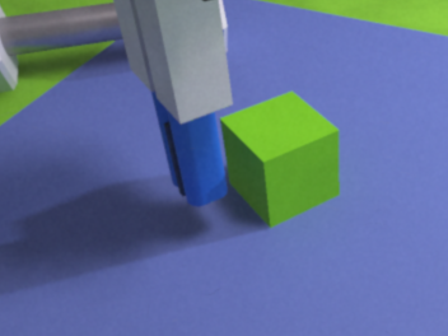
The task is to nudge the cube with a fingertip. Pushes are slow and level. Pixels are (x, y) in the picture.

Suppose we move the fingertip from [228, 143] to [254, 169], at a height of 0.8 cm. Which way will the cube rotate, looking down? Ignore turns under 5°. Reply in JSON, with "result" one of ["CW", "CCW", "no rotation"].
{"result": "CCW"}
